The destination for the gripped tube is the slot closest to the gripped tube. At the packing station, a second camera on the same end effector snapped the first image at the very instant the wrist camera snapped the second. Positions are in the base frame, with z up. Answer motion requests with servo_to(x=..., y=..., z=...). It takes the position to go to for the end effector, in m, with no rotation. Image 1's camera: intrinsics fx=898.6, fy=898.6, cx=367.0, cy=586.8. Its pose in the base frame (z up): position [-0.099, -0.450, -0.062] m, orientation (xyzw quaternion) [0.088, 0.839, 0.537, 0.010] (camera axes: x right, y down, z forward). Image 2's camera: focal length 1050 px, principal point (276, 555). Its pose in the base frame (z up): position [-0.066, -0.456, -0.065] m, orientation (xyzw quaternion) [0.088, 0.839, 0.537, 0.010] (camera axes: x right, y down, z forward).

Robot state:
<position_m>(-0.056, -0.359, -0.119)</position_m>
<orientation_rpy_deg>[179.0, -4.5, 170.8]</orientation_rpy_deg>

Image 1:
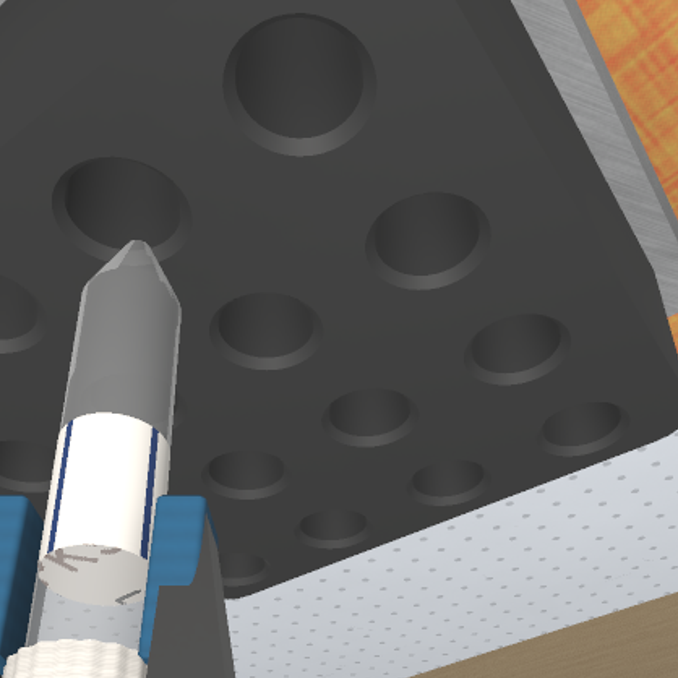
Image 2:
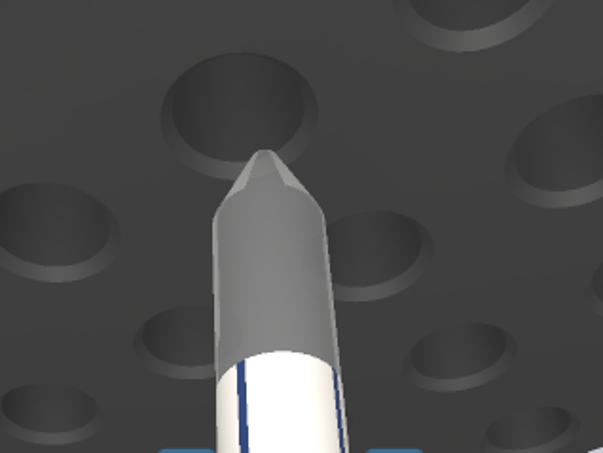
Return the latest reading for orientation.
[179.0, -4.5, 170.8]
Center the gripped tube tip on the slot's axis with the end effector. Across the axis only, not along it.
servo_to(x=-0.053, y=-0.359, z=-0.119)
